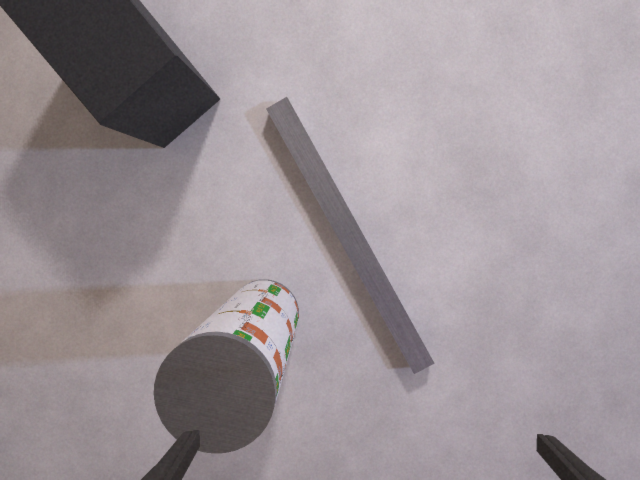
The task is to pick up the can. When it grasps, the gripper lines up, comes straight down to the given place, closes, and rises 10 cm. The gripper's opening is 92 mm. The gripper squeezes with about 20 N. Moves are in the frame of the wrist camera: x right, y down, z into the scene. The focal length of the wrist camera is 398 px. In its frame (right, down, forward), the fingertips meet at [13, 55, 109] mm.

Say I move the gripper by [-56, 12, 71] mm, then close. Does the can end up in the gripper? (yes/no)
yes

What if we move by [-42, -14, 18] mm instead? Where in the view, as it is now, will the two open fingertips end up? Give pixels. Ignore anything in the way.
[86, 366] and [372, 368]

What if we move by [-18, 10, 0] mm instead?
[133, 473] and [467, 478]
